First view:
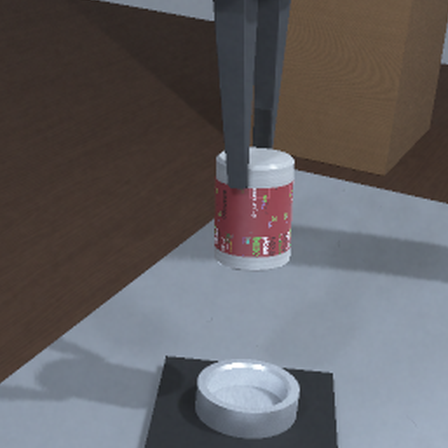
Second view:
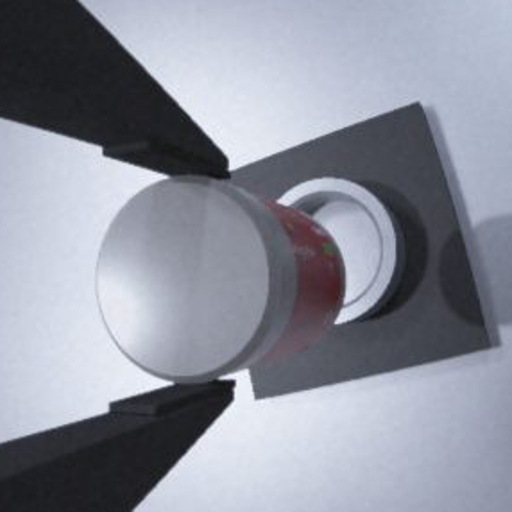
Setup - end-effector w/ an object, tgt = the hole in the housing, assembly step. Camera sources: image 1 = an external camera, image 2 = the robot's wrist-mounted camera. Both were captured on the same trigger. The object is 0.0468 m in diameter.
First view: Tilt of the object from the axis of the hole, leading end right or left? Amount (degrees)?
Right, 4°
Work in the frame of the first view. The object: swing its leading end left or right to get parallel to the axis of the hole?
Left
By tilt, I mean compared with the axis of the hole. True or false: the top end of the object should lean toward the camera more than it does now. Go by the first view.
True
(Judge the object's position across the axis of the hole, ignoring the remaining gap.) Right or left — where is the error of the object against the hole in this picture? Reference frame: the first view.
Left
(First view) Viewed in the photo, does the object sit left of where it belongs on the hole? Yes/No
Yes
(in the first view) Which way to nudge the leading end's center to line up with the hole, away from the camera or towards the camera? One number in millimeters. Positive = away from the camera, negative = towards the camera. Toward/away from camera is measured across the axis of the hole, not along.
-20.1
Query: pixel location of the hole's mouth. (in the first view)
[248, 384]
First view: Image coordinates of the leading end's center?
[251, 259]
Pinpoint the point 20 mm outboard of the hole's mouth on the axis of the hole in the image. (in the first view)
[251, 357]
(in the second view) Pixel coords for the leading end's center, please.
[275, 281]
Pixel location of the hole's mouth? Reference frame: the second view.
[324, 250]
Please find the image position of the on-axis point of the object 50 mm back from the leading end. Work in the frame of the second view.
[207, 279]
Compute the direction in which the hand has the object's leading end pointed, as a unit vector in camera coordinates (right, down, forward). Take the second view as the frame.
[0.43, -0.05, 0.90]
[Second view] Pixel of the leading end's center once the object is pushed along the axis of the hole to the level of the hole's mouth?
[348, 291]
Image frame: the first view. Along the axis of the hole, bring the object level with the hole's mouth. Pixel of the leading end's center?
[240, 367]
